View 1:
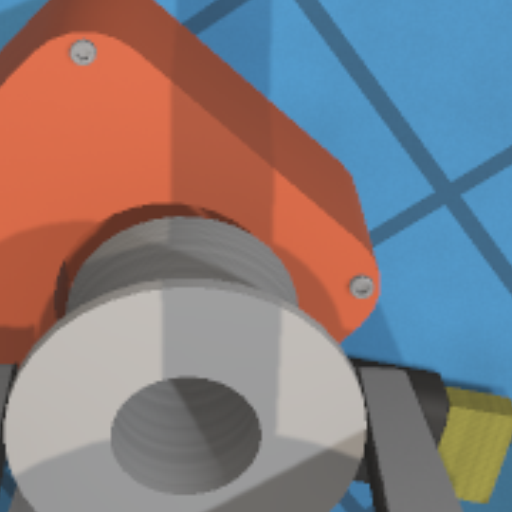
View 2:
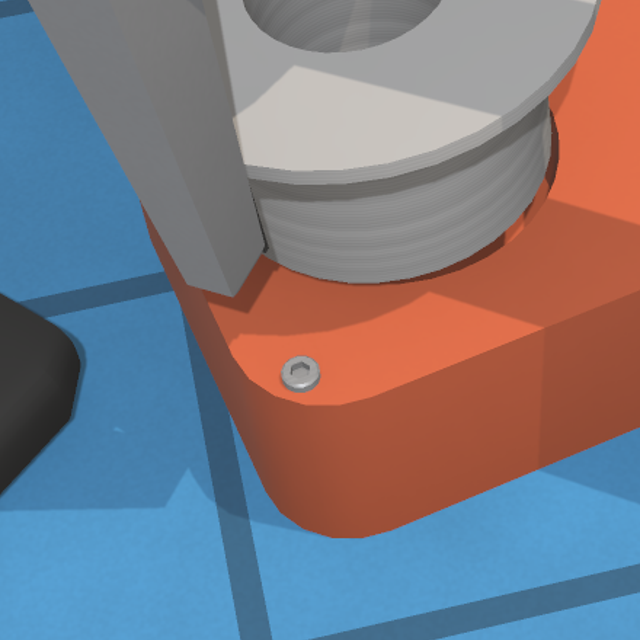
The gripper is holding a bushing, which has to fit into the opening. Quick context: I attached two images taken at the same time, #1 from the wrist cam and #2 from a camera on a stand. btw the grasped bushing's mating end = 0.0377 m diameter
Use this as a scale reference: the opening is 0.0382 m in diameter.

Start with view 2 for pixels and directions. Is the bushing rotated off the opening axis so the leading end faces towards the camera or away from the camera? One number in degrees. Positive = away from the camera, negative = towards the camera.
0

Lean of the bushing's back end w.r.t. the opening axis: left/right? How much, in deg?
3° left

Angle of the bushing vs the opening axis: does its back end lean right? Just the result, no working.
no

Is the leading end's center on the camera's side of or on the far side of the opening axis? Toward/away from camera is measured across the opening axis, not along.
camera's side

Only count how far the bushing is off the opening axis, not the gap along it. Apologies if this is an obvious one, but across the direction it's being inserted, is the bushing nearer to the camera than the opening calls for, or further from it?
nearer

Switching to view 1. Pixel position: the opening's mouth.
(168, 304)

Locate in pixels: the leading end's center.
(182, 315)

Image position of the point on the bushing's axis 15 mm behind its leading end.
(184, 380)

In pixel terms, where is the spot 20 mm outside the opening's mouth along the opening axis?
(165, 386)

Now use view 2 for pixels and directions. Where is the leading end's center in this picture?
(381, 146)

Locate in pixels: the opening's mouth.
(389, 149)

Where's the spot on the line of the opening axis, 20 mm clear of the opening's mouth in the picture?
(376, 22)

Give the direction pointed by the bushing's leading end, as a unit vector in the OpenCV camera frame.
[0.11, 0.60, 0.79]

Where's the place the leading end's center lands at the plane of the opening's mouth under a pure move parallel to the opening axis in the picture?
(383, 164)

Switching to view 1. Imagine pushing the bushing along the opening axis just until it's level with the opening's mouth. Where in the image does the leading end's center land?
(182, 303)
